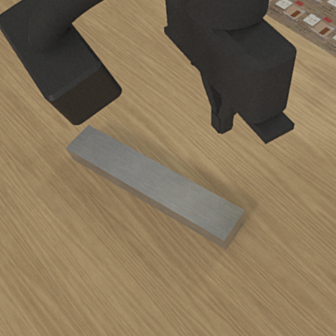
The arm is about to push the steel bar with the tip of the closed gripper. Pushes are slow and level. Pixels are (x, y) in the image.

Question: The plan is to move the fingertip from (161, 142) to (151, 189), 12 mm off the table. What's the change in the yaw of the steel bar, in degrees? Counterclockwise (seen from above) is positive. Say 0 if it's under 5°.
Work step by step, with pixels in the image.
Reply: In the image, it goes mostly down.
The center of mass is at (152, 182).
The push's line passes through the center of mass.
Pushing down, through the center of mass, slides it with almost no turn.
Answer: 0
